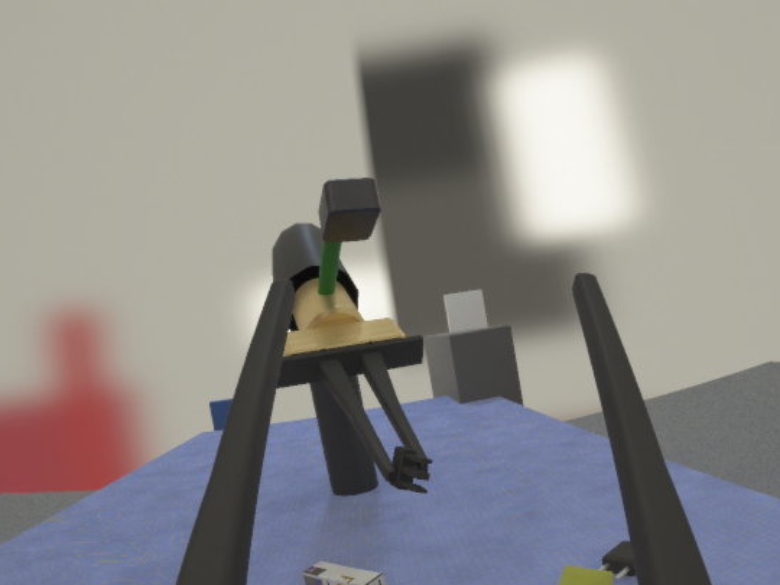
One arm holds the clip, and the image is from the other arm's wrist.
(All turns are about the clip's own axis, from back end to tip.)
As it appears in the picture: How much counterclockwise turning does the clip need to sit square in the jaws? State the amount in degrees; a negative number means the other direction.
21.7
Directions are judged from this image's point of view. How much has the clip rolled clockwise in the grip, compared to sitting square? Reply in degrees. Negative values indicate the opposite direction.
21.7
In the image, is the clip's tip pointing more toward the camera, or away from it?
Toward
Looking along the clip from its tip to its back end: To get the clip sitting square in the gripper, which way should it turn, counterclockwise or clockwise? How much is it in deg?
Counterclockwise, 21.7°
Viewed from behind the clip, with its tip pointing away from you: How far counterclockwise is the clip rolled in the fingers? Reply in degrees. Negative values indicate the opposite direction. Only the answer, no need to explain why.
21.7
